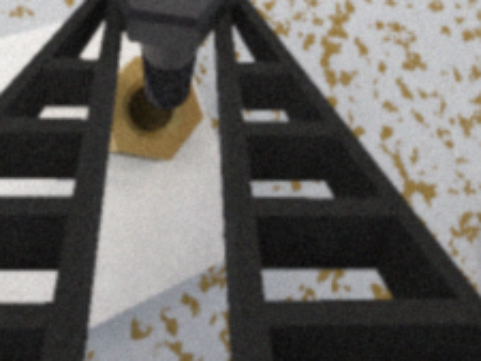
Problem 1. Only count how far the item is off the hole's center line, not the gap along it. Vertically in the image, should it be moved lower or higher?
Lower

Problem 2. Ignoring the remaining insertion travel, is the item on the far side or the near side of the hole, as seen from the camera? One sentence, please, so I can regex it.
It is on the far side.

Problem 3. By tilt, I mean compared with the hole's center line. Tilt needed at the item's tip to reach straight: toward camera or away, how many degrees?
Toward, 13°

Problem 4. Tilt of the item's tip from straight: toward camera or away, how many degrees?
Away, 13°

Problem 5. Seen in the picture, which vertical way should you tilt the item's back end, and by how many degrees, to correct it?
Down, 12°

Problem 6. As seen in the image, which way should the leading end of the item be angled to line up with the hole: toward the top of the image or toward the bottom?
top
